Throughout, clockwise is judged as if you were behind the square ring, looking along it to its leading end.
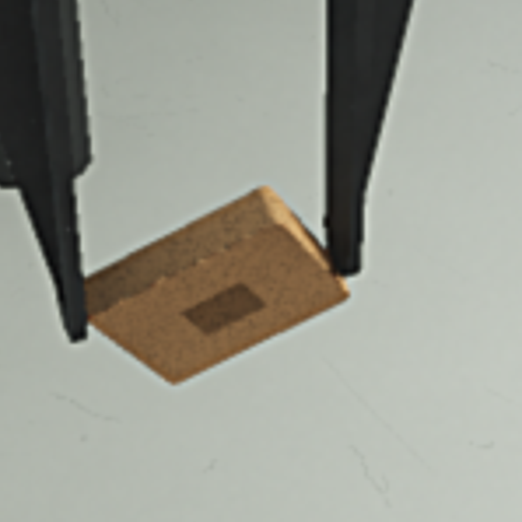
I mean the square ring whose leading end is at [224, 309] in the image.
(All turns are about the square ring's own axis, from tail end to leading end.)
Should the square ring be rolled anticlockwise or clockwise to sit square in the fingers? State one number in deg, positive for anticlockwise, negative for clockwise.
29

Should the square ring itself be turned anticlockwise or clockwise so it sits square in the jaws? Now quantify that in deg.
anticlockwise, 29°
